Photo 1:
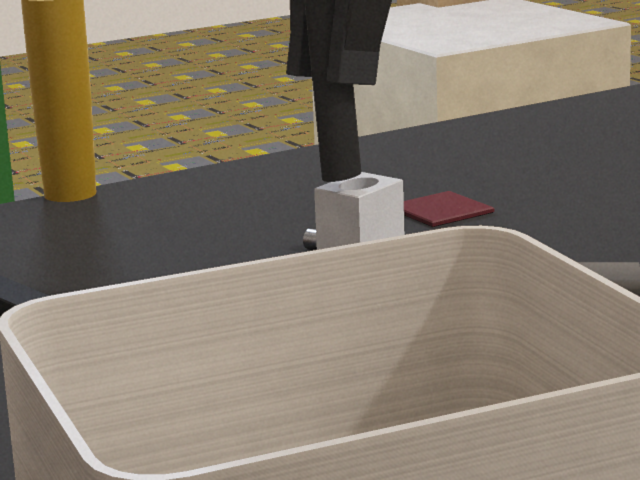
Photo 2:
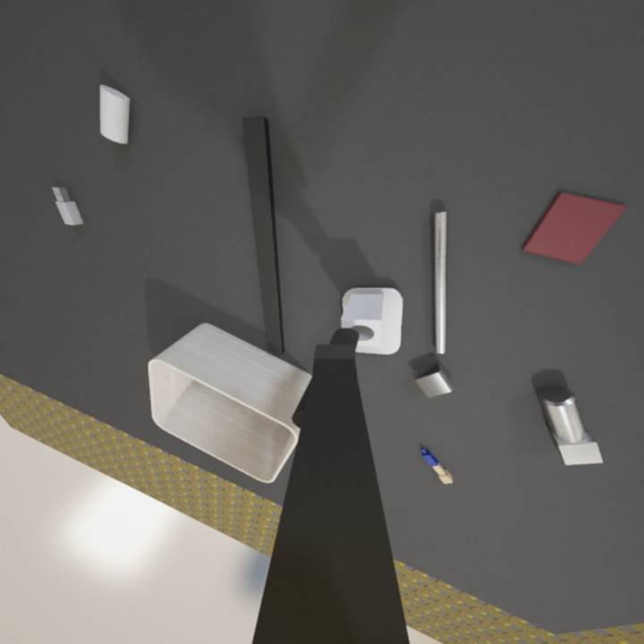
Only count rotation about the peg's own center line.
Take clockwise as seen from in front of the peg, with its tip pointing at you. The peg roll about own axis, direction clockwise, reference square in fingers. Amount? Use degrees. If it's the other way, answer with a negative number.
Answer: 9
